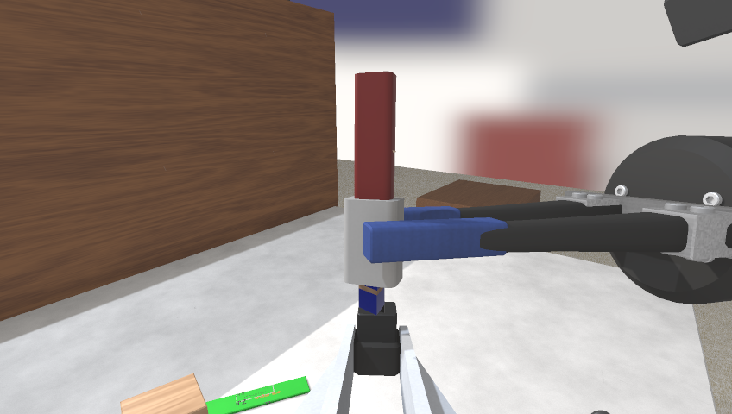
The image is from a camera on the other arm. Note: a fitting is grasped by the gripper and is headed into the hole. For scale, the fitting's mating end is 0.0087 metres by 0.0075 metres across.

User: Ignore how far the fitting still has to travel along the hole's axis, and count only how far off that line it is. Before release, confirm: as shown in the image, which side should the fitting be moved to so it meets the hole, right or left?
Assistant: Right
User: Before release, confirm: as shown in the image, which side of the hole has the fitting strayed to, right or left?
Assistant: Left
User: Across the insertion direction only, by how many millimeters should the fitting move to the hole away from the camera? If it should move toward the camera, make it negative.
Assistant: +23.6 mm
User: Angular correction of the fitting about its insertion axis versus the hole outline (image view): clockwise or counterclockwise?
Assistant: counterclockwise
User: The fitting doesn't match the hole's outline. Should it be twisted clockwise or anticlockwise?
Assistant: anticlockwise
